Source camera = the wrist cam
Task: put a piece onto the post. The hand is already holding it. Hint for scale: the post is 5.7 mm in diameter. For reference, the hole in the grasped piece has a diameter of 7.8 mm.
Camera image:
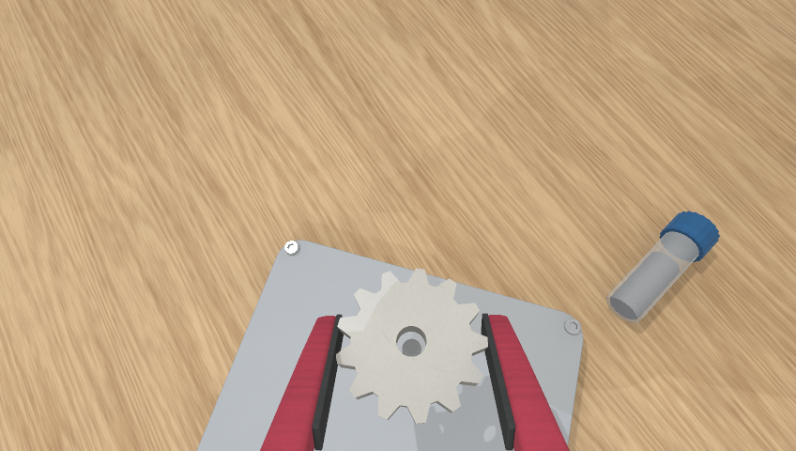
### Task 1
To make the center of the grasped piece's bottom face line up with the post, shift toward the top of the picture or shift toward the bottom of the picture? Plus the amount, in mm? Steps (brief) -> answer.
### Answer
Bottom at [411, 346], post at [411, 348]
Gap along the axis ≈ 10.4 mm
Pushed straight on, it lands at [410, 351]
Its miss has a component of 3.6 px toward the bottom of the picture
Scale that way ≈ 3.51 px/mm
Offset = 3.6 / 3.51 = 1.0 mm
=> 1.0 mm up
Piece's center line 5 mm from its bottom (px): [411, 343]
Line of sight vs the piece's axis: 9°
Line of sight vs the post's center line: 9°
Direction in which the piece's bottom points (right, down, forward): [0.02, 0.39, 0.92]
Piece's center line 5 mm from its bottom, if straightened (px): [411, 343]
